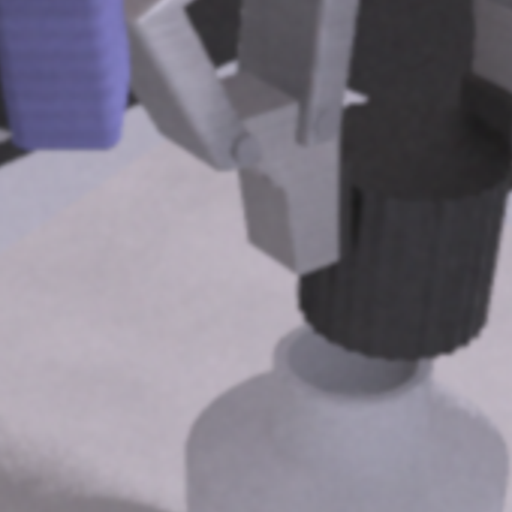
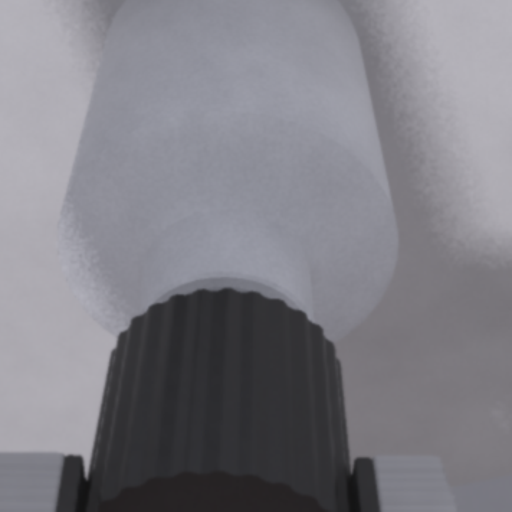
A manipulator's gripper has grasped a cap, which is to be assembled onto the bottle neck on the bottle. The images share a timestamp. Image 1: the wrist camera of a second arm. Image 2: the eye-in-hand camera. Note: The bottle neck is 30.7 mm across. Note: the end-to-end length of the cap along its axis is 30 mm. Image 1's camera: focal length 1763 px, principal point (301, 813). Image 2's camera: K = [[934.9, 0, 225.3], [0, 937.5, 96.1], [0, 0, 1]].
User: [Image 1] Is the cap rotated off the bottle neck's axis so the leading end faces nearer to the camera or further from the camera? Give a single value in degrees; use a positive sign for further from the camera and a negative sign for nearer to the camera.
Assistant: 1.3
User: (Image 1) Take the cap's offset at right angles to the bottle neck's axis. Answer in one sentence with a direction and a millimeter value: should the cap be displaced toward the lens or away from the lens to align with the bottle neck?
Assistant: It should be displaced 8.1 mm away from the lens.
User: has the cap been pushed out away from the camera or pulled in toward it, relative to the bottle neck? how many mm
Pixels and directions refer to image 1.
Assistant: pulled in toward the camera, 8.1 mm
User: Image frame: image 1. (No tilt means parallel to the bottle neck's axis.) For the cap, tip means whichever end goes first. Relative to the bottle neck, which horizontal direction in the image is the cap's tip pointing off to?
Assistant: Left
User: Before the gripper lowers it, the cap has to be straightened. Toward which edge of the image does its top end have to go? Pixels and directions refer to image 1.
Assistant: Left
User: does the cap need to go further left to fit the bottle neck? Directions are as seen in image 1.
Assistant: yes
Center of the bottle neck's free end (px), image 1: (352, 358)
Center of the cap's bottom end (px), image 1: (392, 305)
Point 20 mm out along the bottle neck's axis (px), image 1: (358, 262)
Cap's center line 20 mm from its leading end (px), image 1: (404, 203)
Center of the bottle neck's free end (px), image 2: (225, 341)
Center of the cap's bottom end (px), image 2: (224, 376)
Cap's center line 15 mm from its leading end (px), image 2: (220, 461)
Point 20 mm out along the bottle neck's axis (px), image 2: (222, 441)
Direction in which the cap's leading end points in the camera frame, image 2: [0.03, -0.50, 0.86]
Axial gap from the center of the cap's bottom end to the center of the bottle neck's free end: 16.6 mm
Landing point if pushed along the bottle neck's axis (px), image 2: (226, 296)
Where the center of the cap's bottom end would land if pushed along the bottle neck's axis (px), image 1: (386, 384)
